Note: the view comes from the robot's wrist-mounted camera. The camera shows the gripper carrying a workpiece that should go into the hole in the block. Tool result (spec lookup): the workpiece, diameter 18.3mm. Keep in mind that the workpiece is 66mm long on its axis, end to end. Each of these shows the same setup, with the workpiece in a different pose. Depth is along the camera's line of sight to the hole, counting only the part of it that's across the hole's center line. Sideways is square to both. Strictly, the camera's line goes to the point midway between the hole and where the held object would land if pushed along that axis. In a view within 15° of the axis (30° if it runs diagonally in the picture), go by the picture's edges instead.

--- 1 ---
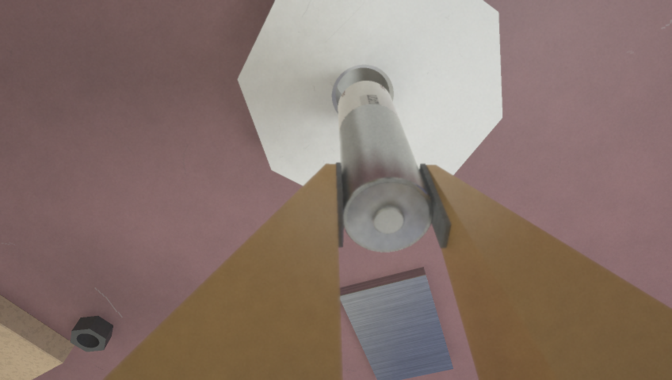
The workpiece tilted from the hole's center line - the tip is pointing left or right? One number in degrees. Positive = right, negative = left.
0.0

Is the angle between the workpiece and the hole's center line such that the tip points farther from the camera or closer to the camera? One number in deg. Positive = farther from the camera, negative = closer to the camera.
0.0

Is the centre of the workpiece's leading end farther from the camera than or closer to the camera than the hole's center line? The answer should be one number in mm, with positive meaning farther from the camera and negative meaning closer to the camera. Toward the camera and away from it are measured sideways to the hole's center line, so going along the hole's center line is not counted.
0.0

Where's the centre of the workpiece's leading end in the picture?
[365, 107]

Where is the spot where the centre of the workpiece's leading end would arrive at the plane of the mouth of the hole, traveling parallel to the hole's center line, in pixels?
[362, 96]

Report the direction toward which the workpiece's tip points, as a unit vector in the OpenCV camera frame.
[-0.01, -0.52, 0.86]

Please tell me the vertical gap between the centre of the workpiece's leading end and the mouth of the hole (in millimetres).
11.9 mm

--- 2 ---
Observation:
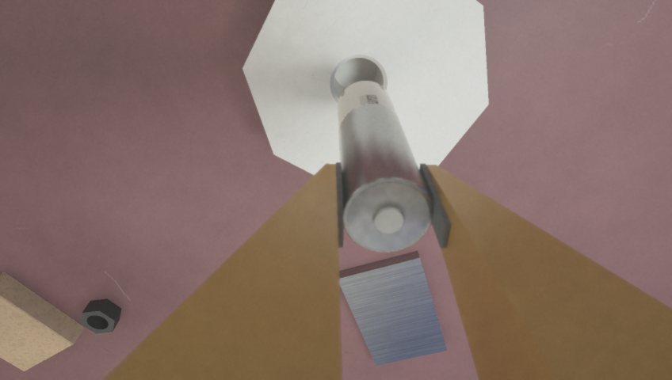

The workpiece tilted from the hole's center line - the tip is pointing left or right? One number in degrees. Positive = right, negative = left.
-0.1

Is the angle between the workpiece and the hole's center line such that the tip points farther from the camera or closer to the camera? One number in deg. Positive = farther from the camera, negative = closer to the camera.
-0.1

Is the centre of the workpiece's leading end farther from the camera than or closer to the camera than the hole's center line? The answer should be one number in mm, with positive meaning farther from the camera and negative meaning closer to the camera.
+0.3

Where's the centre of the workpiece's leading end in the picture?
[364, 107]

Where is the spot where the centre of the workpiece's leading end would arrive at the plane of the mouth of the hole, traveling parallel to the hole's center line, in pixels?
[359, 84]

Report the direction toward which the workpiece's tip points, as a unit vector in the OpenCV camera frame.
[-0.01, -0.52, 0.86]

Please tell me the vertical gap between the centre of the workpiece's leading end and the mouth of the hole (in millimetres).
25.6 mm

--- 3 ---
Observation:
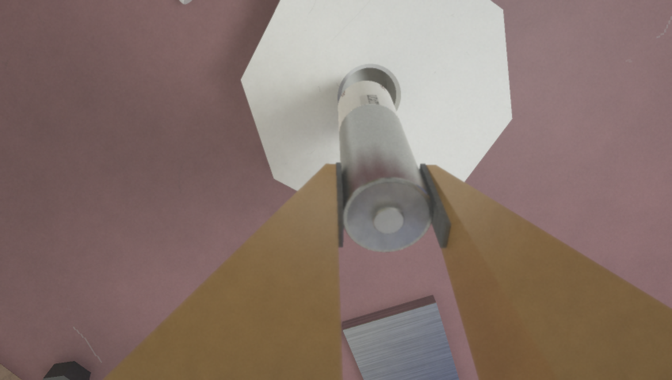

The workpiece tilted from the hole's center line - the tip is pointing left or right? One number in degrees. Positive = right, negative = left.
+1.6

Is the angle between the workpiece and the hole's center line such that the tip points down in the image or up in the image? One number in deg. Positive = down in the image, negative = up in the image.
-8.7

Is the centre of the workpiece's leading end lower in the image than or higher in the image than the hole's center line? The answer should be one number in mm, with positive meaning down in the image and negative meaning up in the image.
+2.1

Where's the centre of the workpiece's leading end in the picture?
[365, 107]

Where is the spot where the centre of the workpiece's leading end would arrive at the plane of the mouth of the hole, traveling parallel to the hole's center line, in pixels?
[362, 103]

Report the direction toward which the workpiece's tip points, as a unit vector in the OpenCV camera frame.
[-0.01, -0.52, 0.86]

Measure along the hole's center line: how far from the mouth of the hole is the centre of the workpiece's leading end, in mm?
Hard to tell from nearly end-on: probably 4 to 20 mm. A side view would settle it.

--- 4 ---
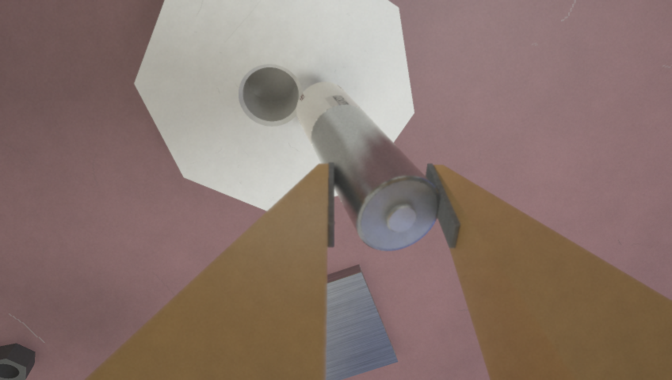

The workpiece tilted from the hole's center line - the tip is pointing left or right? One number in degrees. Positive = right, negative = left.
-8.3

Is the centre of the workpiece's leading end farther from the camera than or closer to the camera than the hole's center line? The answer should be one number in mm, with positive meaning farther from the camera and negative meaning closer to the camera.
+2.2

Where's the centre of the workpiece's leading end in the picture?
[323, 108]

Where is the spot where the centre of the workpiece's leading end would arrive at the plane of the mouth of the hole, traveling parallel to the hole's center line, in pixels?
[320, 97]

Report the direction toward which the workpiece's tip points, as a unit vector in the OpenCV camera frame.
[-0.26, -0.50, 0.82]

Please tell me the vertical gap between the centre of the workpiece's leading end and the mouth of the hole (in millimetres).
11.4 mm

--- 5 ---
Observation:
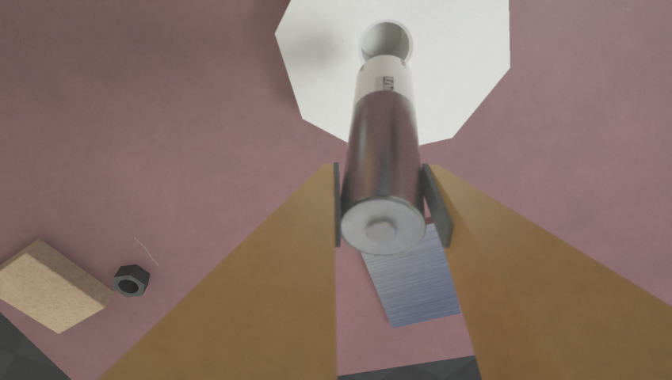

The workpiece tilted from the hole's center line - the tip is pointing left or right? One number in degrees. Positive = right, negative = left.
+9.2

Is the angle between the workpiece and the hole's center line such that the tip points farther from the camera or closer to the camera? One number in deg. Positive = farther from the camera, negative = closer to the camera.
-5.2

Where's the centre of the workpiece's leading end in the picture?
[384, 81]

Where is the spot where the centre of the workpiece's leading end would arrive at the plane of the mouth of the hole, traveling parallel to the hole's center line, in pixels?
[373, 48]

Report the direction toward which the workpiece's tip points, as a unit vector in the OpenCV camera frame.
[0.10, -0.67, 0.74]

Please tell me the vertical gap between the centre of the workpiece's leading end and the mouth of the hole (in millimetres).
40.6 mm

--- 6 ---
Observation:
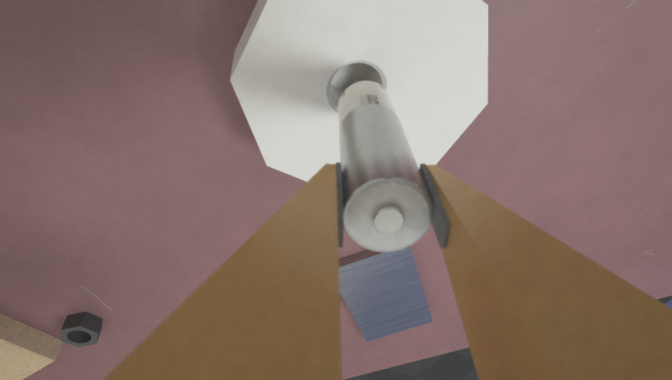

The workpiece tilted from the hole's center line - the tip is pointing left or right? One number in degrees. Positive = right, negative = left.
+4.1

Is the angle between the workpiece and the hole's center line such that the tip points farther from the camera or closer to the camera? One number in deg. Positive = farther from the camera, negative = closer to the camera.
+9.5

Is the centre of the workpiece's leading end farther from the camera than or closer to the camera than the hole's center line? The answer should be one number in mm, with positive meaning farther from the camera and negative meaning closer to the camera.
-0.3

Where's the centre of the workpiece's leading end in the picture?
[365, 107]

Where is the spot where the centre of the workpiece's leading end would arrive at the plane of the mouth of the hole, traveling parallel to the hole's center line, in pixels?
[357, 89]

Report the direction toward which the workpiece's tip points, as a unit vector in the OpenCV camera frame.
[-0.01, -0.52, 0.86]

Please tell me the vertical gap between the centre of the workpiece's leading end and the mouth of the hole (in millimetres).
14.5 mm

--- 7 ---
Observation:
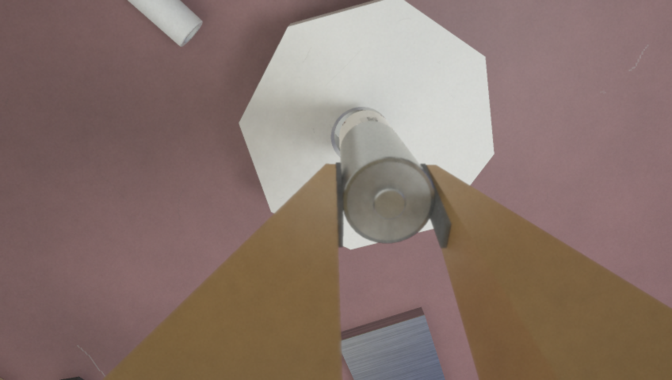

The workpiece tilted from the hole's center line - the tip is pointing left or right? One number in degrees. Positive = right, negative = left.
+1.2

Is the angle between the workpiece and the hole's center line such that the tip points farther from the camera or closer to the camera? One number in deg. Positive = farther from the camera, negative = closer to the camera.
+6.7

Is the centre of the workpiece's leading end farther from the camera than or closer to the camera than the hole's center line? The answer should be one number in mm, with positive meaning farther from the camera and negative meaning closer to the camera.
-2.9

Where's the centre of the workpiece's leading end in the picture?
[365, 136]

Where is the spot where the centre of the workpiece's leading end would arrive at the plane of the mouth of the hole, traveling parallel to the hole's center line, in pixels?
[361, 128]

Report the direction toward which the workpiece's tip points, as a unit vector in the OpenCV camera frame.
[0.00, -0.32, 0.95]

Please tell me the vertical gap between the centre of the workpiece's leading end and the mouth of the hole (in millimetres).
10.7 mm

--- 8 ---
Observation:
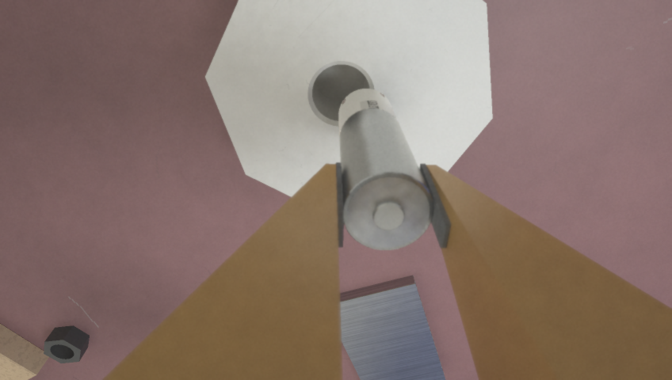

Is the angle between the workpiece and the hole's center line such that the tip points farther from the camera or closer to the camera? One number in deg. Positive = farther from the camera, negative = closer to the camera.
+3.1

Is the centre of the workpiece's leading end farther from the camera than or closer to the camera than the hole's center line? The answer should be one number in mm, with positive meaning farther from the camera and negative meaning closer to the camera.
+7.6

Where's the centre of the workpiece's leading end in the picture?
[365, 114]

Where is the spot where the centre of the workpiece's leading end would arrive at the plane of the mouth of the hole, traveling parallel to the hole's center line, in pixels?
[365, 113]

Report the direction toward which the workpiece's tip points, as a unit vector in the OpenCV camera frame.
[-0.01, -0.47, 0.88]

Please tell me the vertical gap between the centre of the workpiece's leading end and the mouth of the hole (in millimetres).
1.7 mm
